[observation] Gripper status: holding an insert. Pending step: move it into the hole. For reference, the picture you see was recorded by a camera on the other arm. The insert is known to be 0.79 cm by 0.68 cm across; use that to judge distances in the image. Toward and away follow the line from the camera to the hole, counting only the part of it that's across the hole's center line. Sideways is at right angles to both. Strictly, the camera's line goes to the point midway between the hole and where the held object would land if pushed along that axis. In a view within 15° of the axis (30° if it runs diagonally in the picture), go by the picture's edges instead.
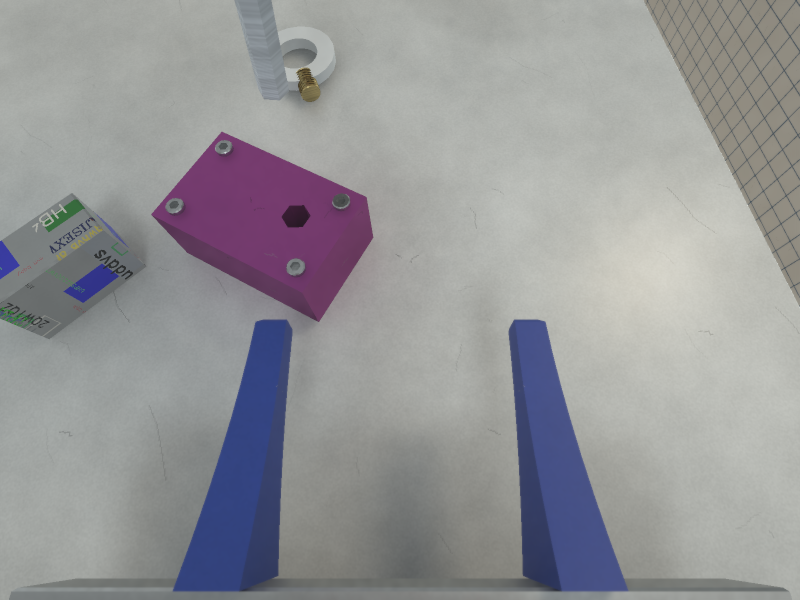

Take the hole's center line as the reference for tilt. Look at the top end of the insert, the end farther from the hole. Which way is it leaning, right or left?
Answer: Right

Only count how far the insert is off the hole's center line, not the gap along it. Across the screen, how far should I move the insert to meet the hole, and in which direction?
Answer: 7 mm to the left

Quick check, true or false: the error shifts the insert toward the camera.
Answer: False

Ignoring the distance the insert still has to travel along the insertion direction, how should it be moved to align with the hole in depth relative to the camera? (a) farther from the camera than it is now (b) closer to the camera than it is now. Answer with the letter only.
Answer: b

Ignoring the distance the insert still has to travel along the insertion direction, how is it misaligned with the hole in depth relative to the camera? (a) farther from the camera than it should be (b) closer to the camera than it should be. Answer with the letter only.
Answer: a
